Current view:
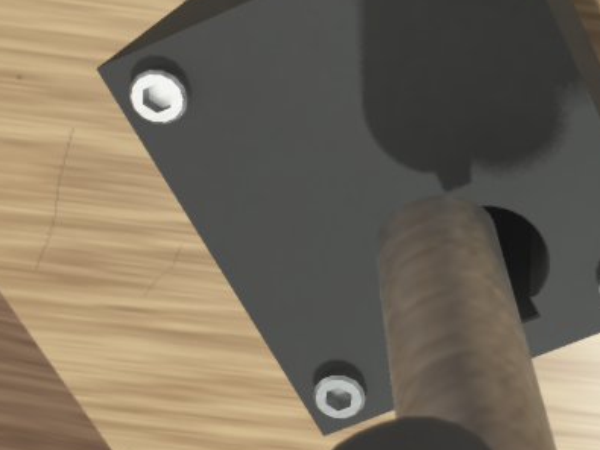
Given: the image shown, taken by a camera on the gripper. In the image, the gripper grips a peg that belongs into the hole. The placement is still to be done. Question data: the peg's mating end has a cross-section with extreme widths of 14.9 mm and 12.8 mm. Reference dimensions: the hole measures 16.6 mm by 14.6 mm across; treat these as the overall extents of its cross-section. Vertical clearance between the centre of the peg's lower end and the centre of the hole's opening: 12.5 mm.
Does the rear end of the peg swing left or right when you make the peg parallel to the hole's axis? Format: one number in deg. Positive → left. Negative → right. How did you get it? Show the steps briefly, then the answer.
Tip at (436, 242)
20 mm back along its center line: (466, 396)
If it were straight, that would be at (410, 358)
The difference has a component of 61.5 px right
At about 11.45 px/mm, that's 61.5 / 11.45 = 5.4 mm
Its rear end leans asin(5.4 / 20) = 16° that way, so its tip points left
Answer: 16
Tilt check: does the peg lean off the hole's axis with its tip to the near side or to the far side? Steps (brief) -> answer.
Tip at (436, 242)
20 mm back along its center line: (466, 396)
If it were straight, that would be at (410, 358)
The difference has a component of 37.9 px to the far side
At about 9.65 px/mm, that's 37.9 / 9.65 = 3.9 mm
Its rear end leans asin(3.9 / 20) = 11° that way, so its tip points to the near side
Answer: near side
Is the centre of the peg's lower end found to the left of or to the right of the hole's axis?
left
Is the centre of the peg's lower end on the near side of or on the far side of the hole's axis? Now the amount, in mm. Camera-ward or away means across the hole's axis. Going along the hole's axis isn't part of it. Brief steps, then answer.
Tip at (436, 242), hole at (487, 261)
Gap along the axis ≈ 12.5 mm
Pushed straight in, it lands at (447, 189)
Its miss has a component of 65.3 px to the near side
Scale that way ≈ 7.51 px/mm
Offset = 65.3 / 7.51 = 8.7 mm
Answer: near side, 8.7 mm
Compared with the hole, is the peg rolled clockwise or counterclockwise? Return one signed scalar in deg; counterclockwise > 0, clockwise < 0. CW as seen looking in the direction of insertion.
2
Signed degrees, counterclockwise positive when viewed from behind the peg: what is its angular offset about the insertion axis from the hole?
+2
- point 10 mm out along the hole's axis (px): (481, 308)
